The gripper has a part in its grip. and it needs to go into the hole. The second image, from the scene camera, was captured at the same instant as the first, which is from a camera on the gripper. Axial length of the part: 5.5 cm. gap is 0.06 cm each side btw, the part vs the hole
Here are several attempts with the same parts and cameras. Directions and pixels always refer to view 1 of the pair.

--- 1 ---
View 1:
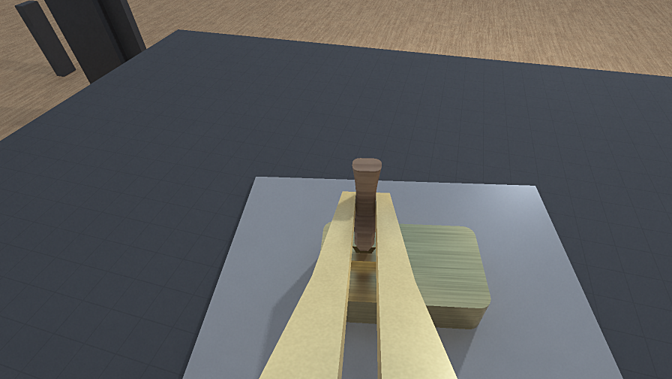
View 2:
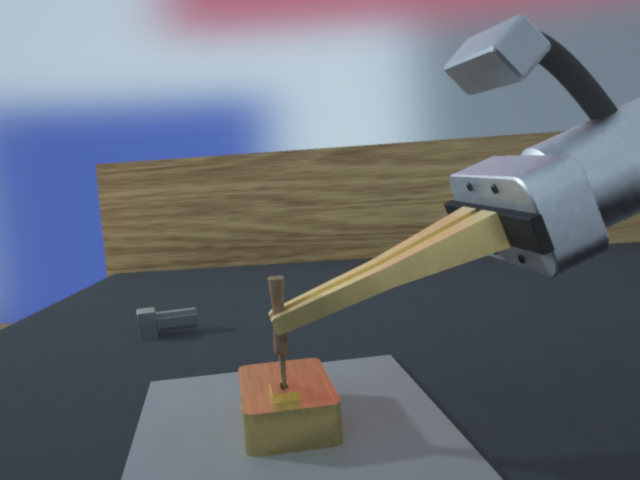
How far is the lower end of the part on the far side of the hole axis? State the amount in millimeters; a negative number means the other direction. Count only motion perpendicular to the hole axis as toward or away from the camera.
0.0
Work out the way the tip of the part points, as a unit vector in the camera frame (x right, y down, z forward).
[0.02, 0.72, 0.69]

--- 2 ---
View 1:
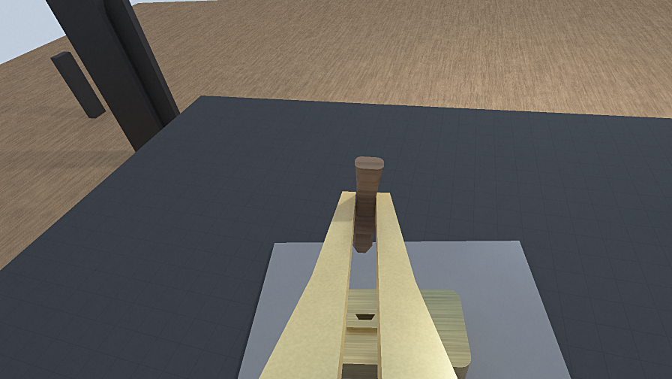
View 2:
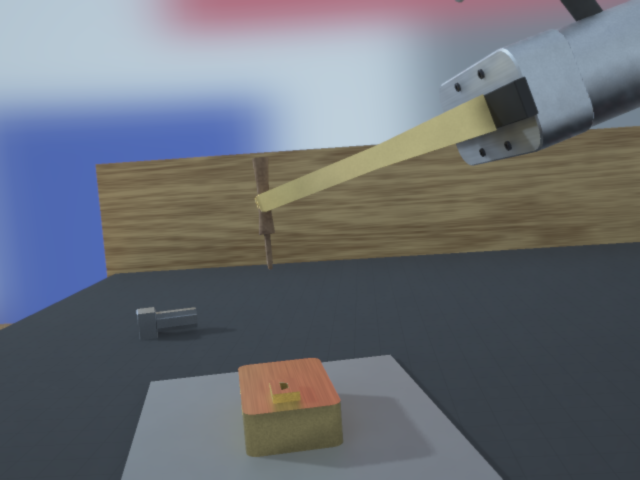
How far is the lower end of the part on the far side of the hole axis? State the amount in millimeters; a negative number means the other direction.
1.9
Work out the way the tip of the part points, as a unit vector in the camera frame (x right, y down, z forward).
[-0.02, 0.75, 0.67]

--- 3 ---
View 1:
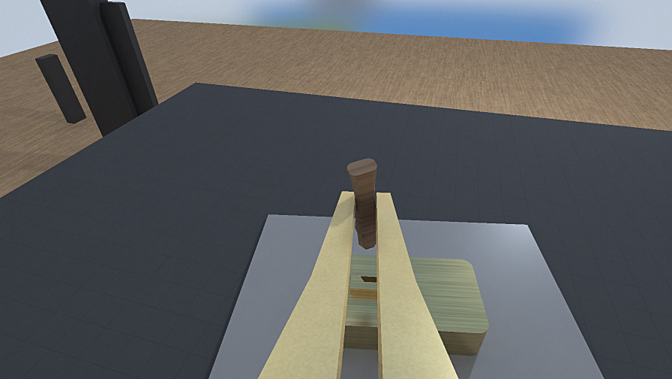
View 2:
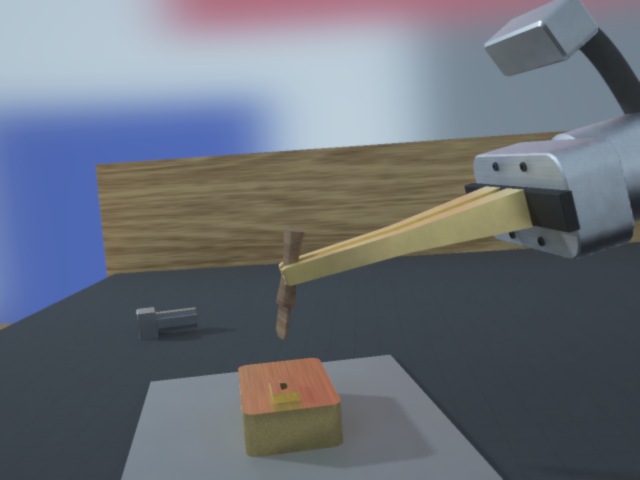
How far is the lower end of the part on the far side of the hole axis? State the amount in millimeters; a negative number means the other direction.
-0.7
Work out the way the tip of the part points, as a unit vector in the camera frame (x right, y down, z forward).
[0.11, 0.68, 0.72]
